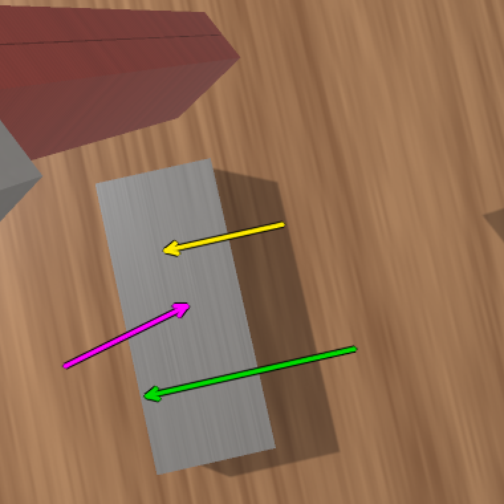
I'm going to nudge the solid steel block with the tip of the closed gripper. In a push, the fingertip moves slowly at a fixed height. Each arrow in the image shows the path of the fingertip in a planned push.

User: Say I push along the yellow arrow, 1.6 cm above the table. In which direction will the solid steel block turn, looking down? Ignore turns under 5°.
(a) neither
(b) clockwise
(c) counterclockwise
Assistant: c
